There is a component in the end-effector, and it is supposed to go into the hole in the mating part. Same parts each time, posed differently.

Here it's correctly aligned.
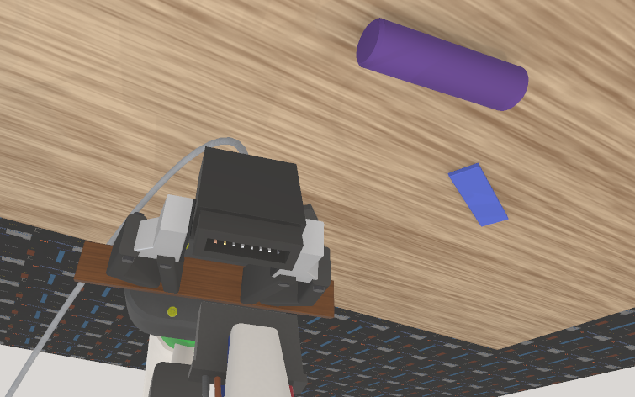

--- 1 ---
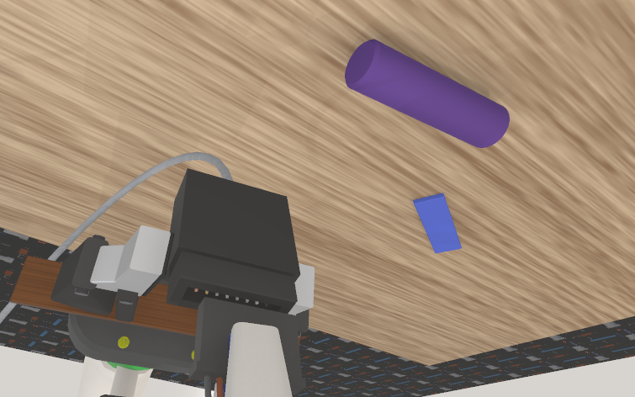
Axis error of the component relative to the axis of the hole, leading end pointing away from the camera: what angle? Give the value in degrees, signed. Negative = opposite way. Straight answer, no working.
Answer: -6
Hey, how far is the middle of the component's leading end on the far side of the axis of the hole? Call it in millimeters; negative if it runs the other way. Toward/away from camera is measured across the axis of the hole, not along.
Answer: +2
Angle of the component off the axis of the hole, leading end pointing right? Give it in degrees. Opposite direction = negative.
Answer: +2
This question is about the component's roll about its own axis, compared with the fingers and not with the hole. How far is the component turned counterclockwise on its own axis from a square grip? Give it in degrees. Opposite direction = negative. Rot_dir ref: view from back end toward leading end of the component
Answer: -9
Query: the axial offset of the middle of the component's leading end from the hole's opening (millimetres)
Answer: 1 mm

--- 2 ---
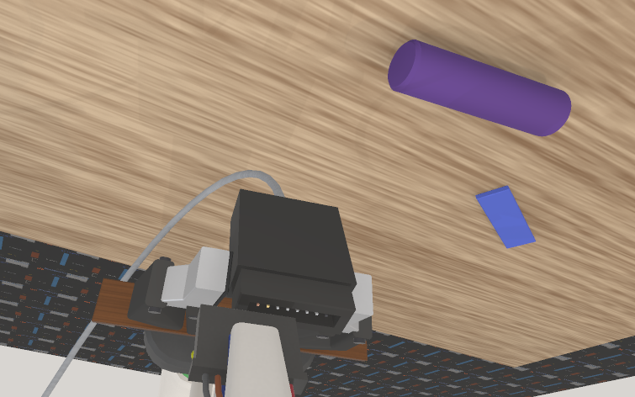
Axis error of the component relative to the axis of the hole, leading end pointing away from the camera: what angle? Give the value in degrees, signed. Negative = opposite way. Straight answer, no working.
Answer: +6
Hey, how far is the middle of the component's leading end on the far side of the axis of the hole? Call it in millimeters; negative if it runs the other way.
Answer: -4
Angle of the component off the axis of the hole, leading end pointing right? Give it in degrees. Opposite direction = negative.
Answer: -2
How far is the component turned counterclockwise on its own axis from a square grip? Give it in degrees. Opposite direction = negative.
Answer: 0
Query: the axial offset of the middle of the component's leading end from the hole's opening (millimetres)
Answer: 3 mm

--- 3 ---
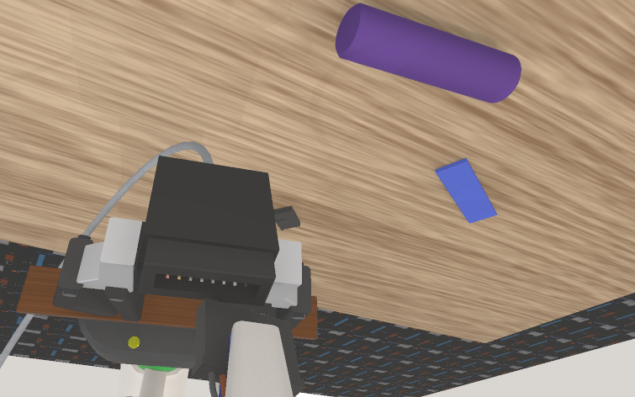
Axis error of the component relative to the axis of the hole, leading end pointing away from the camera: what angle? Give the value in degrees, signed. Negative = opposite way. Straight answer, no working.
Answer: +2
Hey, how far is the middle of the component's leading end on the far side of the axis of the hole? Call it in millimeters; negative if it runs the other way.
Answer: +13
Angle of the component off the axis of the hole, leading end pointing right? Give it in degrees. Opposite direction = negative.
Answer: -1
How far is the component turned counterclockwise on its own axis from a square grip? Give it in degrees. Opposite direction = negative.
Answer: -16
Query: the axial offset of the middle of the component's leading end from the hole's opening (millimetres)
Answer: 0 mm

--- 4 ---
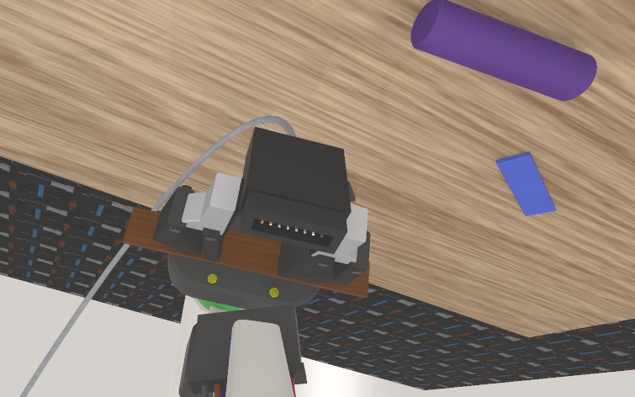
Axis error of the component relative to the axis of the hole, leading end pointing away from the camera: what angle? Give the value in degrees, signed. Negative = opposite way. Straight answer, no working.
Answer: +5
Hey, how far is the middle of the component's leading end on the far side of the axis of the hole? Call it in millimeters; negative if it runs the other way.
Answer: -1
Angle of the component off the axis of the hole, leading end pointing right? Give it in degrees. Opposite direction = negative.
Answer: -6
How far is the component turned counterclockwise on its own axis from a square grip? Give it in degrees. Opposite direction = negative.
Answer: +24
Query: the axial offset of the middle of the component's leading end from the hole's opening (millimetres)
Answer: 31 mm

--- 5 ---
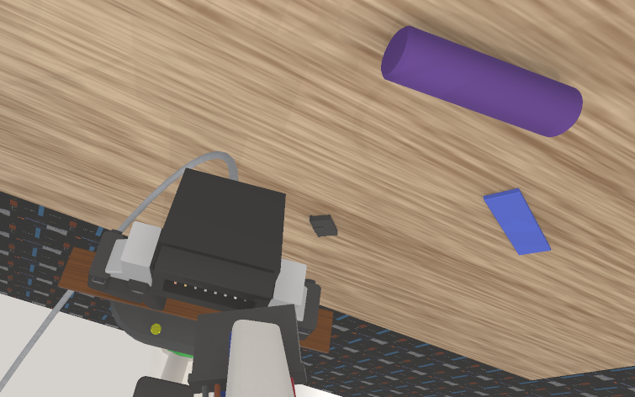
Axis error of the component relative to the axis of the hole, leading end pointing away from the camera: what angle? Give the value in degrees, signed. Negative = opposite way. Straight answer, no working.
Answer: +3
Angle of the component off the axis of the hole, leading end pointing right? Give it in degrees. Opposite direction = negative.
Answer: -7
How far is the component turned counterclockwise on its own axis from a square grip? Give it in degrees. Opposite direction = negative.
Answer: +24
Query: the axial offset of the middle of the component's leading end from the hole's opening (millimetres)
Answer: 4 mm
